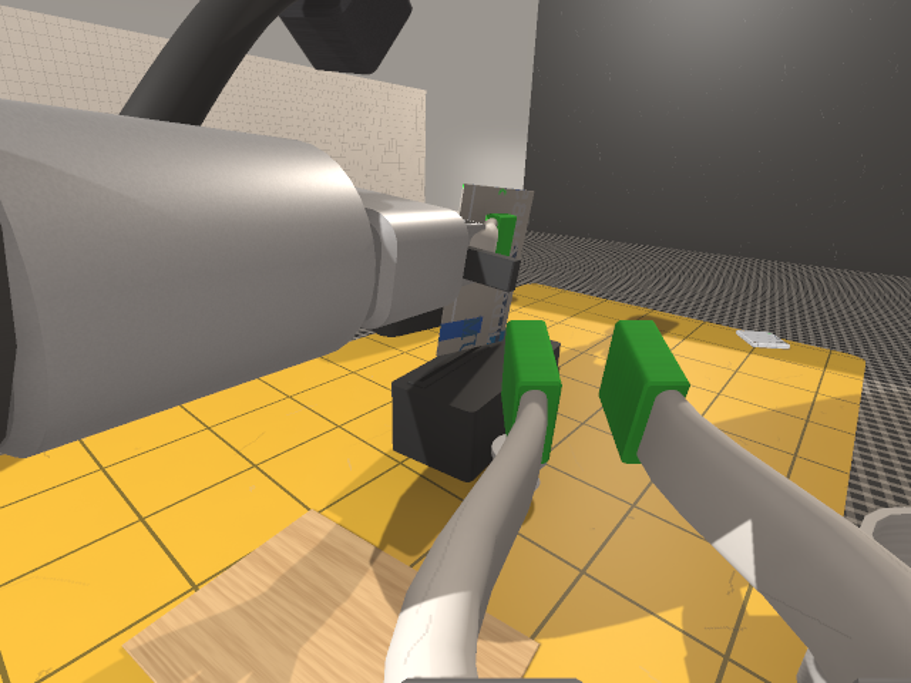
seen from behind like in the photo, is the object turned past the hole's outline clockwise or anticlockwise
clockwise
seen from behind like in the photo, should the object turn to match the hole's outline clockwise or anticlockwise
anticlockwise
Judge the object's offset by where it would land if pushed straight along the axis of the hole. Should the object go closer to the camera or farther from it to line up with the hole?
Closer
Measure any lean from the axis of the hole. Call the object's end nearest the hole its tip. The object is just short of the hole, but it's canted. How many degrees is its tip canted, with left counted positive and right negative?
+7°
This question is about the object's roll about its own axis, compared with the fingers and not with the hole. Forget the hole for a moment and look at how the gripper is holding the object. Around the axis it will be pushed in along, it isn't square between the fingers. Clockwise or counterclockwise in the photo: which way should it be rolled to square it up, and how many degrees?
counterclockwise, 13 degrees
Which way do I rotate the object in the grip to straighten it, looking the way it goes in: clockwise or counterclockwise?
counterclockwise
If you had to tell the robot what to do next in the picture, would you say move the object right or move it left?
I'd say move it left.
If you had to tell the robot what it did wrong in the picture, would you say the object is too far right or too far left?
I'd say it's too far right.
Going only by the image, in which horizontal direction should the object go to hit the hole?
Leftward
